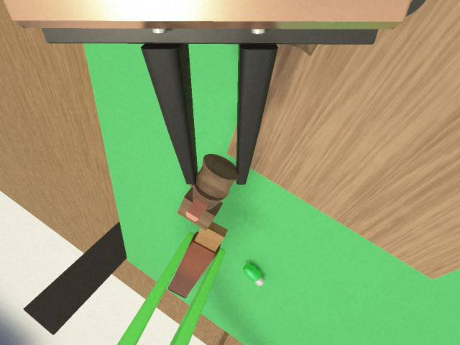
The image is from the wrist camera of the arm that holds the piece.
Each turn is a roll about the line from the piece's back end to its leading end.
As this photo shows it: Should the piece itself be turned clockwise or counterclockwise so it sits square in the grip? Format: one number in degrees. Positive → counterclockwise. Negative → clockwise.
+23

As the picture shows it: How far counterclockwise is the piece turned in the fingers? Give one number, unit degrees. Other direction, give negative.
-23

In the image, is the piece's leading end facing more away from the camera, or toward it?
away
